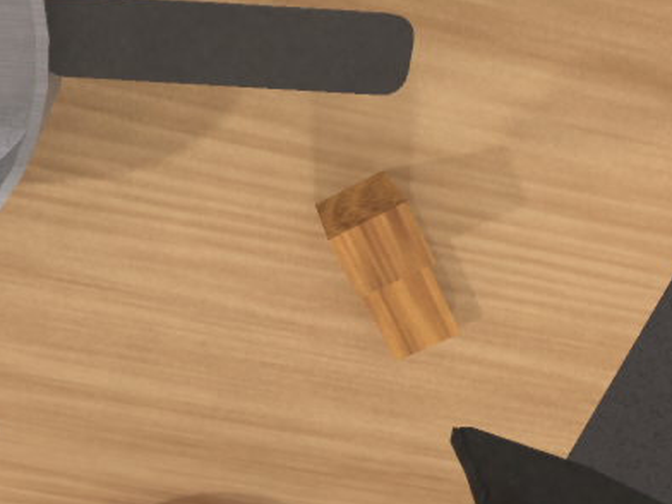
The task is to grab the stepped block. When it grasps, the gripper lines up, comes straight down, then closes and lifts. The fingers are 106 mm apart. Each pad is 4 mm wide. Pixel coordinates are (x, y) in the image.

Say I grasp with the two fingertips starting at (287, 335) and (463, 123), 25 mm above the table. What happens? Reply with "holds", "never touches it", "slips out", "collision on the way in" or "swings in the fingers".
holds
